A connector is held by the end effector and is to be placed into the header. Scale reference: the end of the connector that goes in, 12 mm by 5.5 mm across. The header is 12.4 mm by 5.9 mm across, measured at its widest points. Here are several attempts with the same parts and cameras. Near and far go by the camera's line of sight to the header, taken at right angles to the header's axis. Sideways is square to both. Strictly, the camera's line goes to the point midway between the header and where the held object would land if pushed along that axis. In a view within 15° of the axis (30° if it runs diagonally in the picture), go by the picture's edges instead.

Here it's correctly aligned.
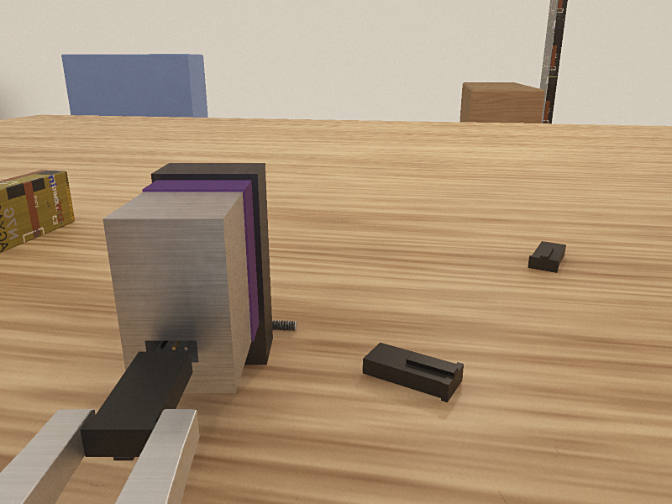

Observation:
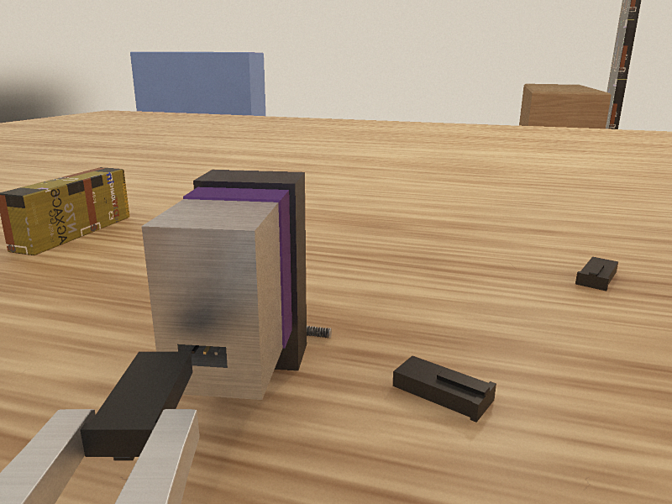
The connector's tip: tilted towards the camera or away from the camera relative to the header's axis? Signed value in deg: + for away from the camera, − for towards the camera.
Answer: 4
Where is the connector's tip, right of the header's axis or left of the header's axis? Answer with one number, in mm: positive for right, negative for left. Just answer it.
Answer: -6.3
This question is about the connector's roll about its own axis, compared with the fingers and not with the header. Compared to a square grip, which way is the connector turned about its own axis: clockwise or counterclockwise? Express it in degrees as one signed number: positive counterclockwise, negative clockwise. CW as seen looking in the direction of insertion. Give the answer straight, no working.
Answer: 0
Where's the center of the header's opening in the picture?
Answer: (202, 356)
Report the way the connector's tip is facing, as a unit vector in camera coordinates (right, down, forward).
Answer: [0.00, -0.33, 0.94]

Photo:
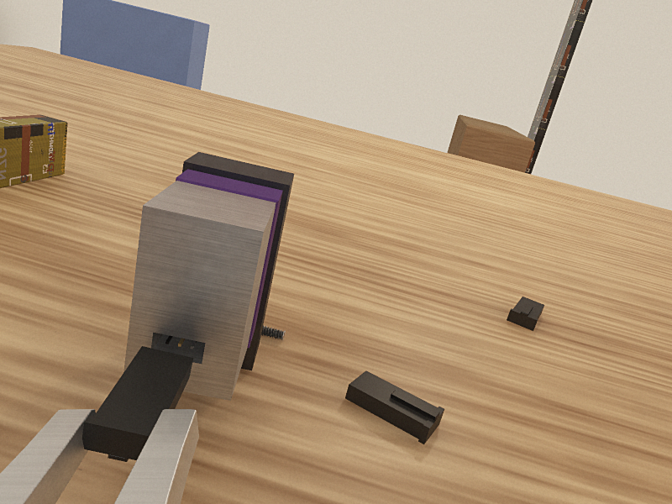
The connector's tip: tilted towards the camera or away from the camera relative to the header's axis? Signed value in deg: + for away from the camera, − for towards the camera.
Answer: 0
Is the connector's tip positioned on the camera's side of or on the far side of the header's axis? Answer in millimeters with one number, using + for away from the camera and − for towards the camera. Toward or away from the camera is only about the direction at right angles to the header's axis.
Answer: 2.3
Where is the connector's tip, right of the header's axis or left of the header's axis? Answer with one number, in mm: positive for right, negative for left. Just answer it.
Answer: -0.8
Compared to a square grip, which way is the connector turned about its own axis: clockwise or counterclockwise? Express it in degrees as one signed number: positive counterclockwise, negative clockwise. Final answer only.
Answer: -15
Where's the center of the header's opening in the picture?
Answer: (177, 348)
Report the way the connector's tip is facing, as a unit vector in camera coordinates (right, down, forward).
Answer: [0.00, -0.33, 0.94]

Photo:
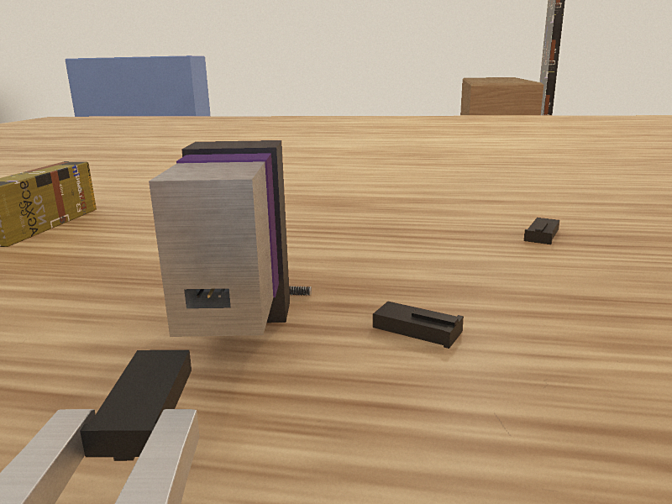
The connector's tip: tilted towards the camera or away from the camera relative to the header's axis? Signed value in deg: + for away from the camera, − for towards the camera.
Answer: -1
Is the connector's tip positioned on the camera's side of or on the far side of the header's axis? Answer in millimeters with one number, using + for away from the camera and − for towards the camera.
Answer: 5.3
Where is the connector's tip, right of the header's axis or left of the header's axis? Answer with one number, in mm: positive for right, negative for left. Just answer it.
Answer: -1.8
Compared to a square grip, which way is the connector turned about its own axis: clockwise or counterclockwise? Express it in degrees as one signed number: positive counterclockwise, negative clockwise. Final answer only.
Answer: 0
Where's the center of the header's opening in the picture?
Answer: (207, 298)
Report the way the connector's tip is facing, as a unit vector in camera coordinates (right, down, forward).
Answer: [-0.01, -0.35, 0.94]

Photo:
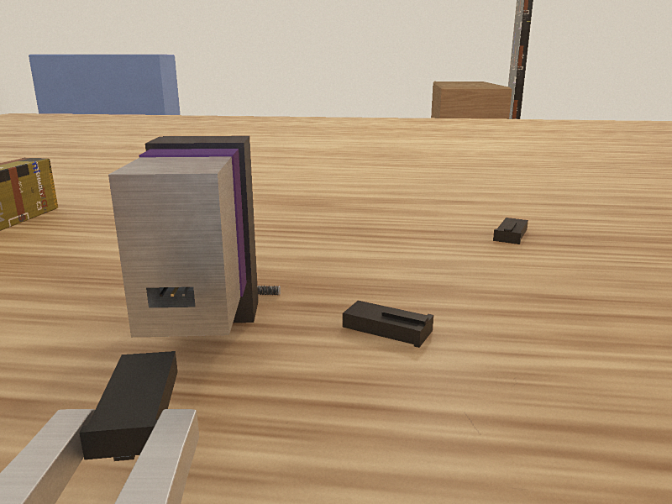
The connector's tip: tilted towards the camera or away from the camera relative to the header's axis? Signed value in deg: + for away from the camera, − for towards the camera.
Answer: 3
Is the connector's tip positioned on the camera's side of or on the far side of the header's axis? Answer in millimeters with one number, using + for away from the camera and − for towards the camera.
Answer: 6.0
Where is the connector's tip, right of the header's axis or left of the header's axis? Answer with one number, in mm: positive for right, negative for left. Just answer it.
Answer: 3.3
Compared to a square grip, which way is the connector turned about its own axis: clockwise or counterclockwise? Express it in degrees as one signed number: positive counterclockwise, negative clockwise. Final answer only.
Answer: 0
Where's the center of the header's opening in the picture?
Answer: (170, 297)
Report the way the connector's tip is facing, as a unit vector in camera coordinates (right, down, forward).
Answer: [-0.14, -0.32, 0.94]

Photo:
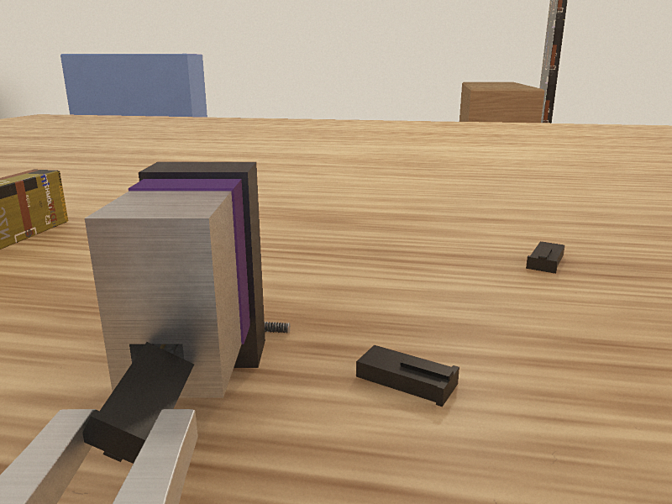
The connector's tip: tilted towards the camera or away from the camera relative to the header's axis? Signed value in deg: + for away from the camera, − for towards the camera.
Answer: 0
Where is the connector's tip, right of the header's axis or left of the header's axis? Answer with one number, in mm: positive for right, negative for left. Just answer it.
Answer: 2.5
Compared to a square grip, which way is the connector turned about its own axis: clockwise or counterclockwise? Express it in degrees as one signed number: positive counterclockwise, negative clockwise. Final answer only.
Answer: -30
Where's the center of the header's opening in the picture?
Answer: (157, 355)
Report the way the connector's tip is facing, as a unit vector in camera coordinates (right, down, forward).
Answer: [0.00, -0.33, 0.94]

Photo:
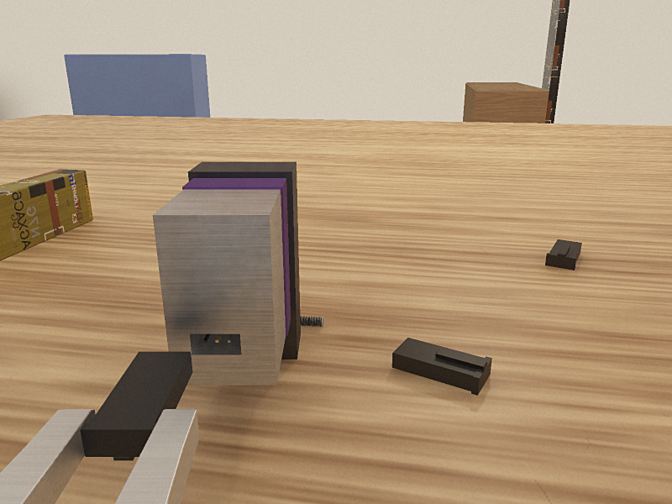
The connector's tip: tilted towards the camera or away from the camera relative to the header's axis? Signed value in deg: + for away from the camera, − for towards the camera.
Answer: 0
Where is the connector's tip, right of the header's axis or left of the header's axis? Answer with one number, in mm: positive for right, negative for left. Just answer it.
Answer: -8.7
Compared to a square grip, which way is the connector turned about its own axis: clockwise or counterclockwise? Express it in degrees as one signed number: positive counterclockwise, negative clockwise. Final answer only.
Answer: 0
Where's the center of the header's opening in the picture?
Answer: (215, 344)
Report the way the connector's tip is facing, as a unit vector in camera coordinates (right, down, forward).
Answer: [0.00, -0.33, 0.94]

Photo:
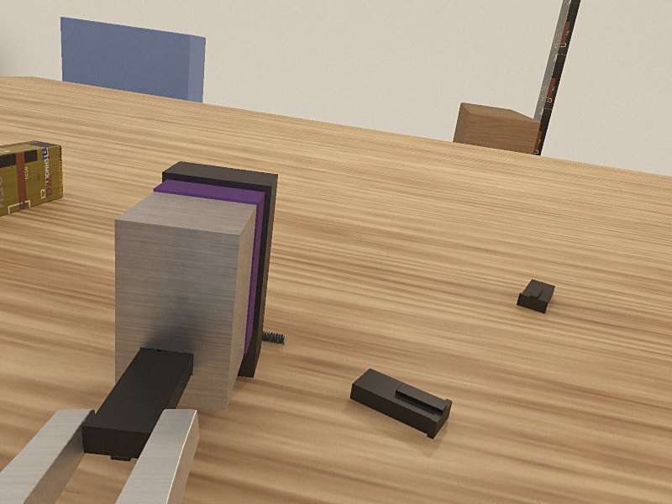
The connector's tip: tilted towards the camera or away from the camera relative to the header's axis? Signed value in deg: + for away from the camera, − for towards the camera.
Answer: 0
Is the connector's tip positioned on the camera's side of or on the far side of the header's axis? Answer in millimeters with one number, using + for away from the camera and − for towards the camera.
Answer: -0.1
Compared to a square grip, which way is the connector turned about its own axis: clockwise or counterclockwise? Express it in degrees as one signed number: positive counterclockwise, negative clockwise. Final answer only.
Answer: -8
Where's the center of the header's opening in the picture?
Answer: (166, 361)
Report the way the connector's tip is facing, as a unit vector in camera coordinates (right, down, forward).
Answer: [0.00, -0.33, 0.94]
